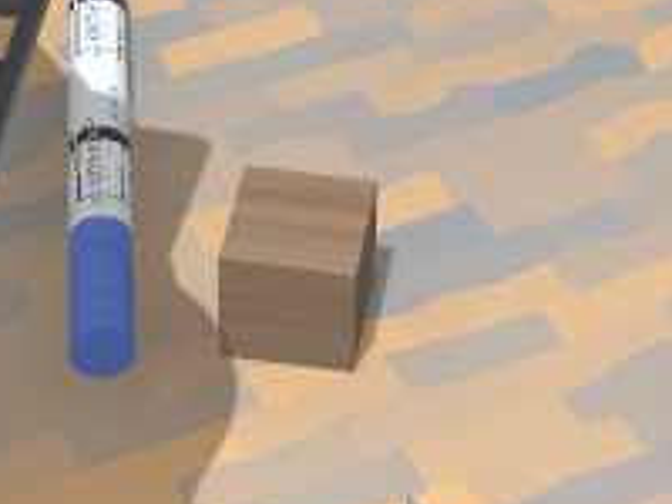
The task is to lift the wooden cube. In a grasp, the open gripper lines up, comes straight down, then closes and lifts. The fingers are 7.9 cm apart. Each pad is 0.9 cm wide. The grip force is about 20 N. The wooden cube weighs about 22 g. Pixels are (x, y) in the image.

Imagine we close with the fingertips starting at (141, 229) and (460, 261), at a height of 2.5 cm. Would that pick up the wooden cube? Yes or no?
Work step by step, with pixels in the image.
Way in: clear.
The fingers overlap it by 0.8 cm from their tips.
Width at the pads: 3.3 cm
Once gripped, the pads press on it head-on.
Weight: about 22 g
Center of mass: (298, 268), 0.1 cm horizontally from the middle of where it's gripped
The pads can hold that.
Answer: Yes
